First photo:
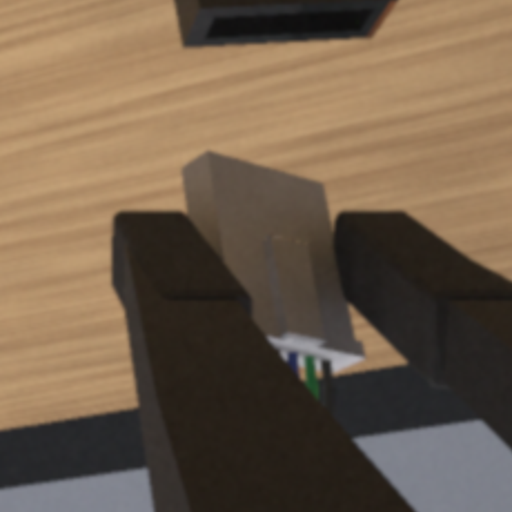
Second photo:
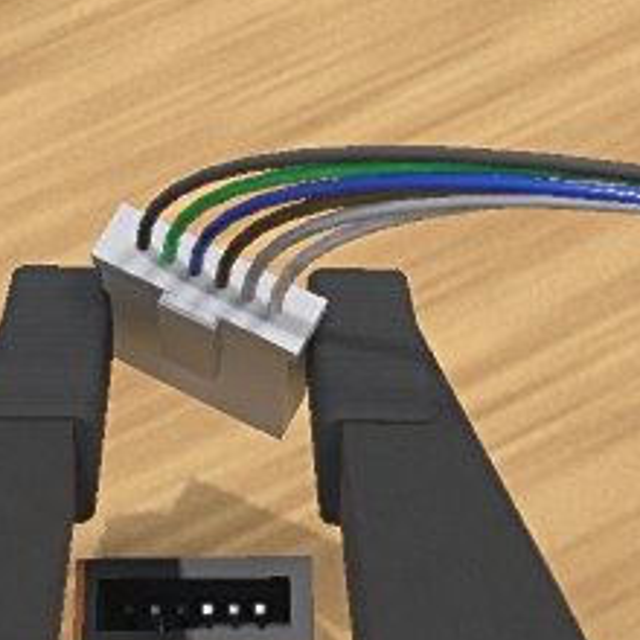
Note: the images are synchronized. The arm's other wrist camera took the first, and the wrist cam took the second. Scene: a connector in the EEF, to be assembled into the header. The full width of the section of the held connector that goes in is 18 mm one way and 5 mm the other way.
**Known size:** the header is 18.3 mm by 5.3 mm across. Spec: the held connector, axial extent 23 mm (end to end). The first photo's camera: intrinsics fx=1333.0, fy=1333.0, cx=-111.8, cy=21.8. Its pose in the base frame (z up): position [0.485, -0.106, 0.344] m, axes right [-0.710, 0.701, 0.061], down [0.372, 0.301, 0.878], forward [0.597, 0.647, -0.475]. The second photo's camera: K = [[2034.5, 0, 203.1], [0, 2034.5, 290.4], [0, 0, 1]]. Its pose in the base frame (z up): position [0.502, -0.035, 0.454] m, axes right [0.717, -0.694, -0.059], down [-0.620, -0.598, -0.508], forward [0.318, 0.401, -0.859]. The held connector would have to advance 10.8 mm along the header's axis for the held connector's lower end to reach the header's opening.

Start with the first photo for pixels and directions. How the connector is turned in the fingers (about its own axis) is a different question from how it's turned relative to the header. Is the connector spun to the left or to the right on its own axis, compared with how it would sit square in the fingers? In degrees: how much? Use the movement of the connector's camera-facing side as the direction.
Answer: right, 27°
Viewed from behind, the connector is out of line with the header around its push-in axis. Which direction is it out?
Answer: Clockwise
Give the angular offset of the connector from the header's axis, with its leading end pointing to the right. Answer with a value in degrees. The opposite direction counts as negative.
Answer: 1
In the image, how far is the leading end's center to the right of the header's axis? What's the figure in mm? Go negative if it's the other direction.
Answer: -7.6
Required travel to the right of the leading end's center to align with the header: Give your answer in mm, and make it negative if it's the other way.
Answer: 7.6
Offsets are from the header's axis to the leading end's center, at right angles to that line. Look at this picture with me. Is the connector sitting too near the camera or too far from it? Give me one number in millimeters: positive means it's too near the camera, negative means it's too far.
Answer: -16.7 mm
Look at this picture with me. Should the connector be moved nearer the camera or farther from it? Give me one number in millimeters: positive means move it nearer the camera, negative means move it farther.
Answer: +16.7 mm
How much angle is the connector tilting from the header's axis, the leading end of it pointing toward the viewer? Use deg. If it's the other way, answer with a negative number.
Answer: -7
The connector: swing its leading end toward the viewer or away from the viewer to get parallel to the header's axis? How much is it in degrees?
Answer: toward, 7°
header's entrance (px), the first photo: x=288, y=24
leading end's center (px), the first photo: x=252, y=173
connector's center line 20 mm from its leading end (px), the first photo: x=279, y=330
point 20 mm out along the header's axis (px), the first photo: x=326, y=188
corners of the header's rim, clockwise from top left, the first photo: x=214, y=17, x=375, y=8, x=360, y=30, x=204, y=39
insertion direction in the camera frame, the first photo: [-0.06, -0.88, 0.47]
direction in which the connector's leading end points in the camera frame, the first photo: [0.00, -0.82, 0.57]
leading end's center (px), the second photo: x=207, y=377
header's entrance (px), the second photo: x=193, y=603
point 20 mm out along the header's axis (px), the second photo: x=178, y=516
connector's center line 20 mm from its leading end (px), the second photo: x=208, y=289
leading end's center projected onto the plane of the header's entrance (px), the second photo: x=213, y=429
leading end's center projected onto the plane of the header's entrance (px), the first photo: x=236, y=93
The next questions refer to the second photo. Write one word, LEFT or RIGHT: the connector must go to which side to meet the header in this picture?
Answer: LEFT
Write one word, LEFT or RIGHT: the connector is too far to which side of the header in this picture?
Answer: RIGHT
